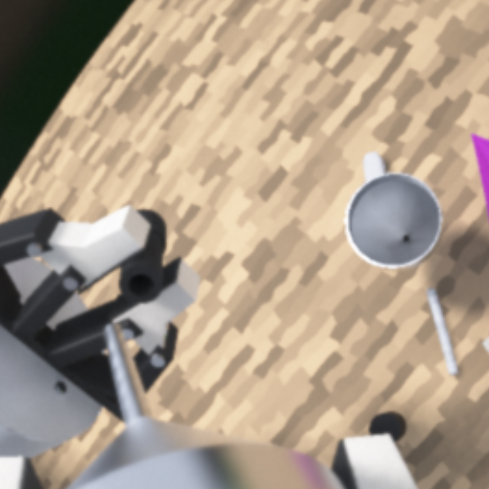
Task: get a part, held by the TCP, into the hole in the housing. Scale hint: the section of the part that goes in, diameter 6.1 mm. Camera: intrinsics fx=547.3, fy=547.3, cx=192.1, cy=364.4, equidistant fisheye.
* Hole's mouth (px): [140, 285]
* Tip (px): [113, 331]
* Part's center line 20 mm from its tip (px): [127, 380]
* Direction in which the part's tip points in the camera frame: [-0.27, -0.59, 0.76]
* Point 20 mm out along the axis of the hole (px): [139, 324]
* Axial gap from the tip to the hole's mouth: 24.7 mm
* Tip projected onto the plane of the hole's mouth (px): [118, 282]
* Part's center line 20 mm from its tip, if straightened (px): [107, 383]
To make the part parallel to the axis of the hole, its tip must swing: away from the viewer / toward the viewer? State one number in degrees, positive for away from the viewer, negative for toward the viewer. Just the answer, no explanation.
-3
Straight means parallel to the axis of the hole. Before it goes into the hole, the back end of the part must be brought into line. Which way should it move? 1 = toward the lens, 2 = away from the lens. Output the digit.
2
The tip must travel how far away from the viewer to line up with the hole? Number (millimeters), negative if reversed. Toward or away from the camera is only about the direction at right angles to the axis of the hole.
0.3
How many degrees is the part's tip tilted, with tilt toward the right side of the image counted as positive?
-12°
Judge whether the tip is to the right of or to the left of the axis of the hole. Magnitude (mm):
6.5 mm left
